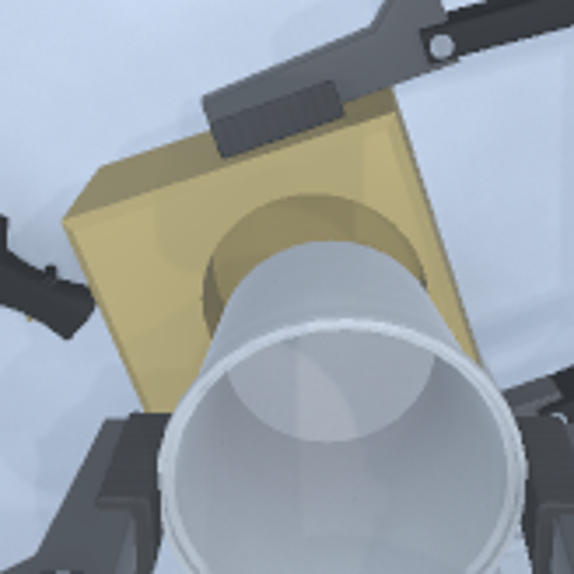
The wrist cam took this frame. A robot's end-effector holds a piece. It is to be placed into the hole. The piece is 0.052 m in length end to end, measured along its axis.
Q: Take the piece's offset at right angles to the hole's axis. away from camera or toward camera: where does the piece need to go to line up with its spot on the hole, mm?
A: toward camera, 4.4 mm
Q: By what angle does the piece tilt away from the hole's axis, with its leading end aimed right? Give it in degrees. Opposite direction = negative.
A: -3
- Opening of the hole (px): (314, 301)
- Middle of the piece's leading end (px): (329, 345)
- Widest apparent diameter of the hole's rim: 226 px
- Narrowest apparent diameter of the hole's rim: 207 px
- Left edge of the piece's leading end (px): (218, 342)
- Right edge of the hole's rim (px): (427, 307)
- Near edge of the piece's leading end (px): (334, 240)
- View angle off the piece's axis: 24°
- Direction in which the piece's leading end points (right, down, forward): [-0.02, -0.33, 0.94]
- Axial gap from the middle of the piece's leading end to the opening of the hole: 10.7 mm
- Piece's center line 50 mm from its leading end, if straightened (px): (324, 487)
